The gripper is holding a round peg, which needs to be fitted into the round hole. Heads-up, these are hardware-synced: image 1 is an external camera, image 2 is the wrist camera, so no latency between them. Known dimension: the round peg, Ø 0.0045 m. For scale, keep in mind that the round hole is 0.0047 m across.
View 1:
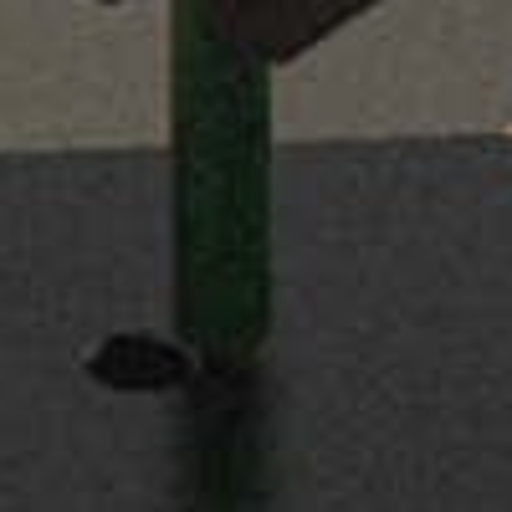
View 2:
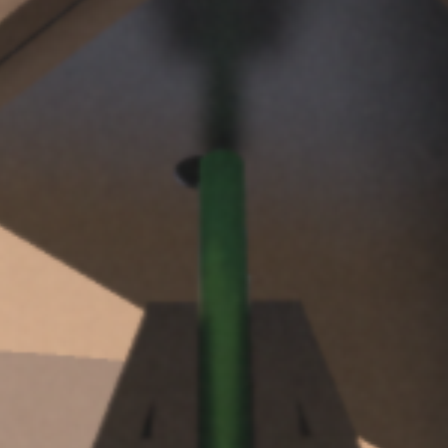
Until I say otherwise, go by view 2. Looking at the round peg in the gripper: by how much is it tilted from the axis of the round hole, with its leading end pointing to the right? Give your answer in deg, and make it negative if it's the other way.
-1
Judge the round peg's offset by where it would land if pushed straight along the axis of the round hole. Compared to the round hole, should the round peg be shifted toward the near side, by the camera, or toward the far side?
Toward the far side, 2.8 mm.
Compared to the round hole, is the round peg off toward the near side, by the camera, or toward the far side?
Toward the near side, 2.8 mm.
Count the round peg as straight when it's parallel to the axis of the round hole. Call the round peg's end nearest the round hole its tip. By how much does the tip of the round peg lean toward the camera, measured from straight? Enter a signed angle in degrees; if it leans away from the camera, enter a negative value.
2°
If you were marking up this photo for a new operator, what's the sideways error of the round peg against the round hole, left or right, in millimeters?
Right, 2.3 mm
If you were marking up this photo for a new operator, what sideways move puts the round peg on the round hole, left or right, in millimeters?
Left, 2.3 mm
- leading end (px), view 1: (222, 337)
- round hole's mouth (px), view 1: (141, 361)
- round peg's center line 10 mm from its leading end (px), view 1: (221, 141)
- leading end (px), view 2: (222, 160)
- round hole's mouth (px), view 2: (198, 172)
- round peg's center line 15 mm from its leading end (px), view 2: (223, 289)
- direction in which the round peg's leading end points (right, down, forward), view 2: [0.01, -0.73, 0.68]
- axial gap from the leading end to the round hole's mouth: 0.8 mm
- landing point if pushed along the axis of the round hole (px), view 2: (222, 154)
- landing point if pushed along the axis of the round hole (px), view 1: (222, 352)
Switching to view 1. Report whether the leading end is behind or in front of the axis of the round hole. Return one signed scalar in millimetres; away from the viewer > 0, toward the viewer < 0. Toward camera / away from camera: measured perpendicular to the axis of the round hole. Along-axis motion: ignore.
0.8
